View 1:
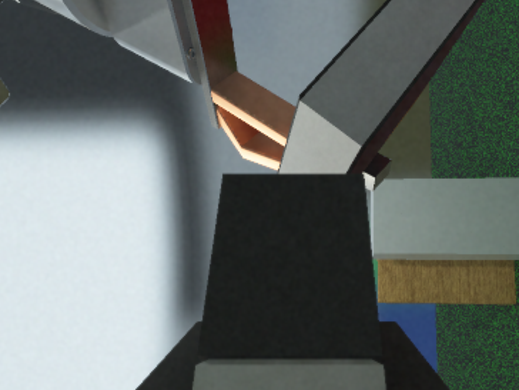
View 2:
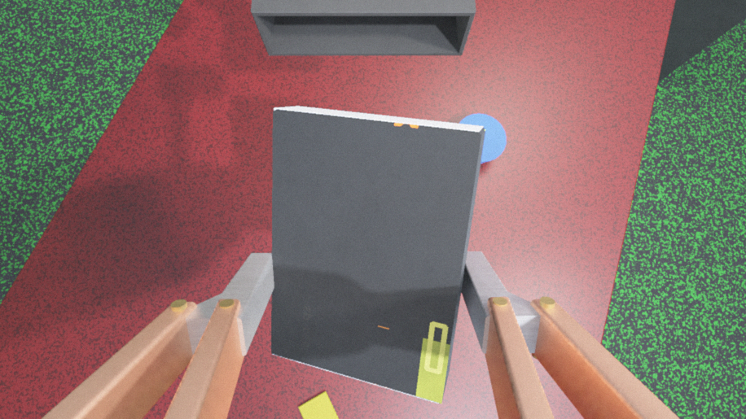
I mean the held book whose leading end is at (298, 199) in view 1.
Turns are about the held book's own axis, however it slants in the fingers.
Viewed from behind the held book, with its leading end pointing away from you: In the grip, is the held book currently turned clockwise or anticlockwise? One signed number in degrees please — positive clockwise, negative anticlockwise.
-18
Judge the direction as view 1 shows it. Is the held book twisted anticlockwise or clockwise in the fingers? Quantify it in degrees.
clockwise, 18°
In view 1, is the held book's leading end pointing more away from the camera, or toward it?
toward
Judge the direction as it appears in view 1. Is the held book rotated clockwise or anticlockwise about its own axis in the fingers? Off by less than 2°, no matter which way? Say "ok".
clockwise
